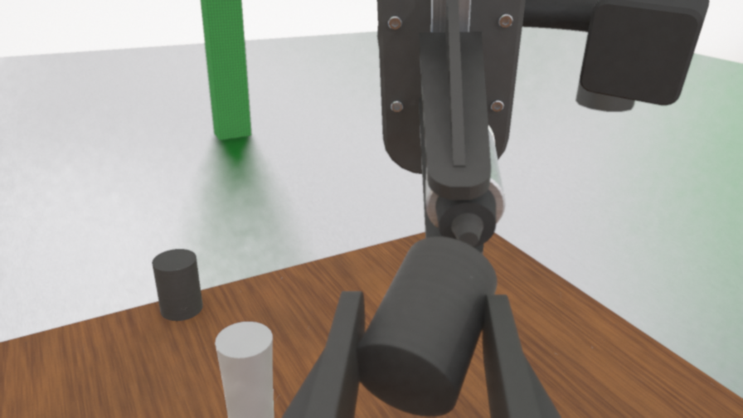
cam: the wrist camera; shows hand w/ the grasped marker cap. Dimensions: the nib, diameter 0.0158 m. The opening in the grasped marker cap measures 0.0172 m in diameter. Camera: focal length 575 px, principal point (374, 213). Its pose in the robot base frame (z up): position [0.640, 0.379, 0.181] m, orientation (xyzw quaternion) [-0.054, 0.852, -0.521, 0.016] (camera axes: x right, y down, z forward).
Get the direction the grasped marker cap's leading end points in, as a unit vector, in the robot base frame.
[-0.29, -0.93, 0.25]
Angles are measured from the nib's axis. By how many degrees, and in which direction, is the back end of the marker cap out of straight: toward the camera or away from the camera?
4°, away from the camera
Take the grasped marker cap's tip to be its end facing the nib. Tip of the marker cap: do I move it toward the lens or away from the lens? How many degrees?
Away from the lens, 4°
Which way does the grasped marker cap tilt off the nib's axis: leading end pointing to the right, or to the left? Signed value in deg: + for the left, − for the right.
-19
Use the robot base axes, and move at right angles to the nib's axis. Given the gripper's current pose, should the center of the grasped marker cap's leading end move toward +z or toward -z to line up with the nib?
-z
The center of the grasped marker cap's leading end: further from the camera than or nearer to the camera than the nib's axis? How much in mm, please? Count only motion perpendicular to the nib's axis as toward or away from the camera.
2.8 mm nearer
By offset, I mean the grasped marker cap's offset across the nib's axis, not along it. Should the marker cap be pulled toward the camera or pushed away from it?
pushed
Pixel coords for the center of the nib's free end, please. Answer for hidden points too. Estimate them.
(468, 240)
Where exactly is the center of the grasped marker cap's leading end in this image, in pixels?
(450, 271)
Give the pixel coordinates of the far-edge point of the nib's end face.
(469, 247)
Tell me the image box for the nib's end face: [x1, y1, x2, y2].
[458, 232, 478, 247]
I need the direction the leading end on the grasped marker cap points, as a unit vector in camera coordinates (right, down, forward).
[0.39, -0.62, 0.68]
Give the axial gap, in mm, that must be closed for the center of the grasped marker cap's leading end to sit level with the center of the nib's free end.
14.5 mm
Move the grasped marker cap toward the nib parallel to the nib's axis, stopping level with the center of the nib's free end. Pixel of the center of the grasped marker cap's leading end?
(449, 232)
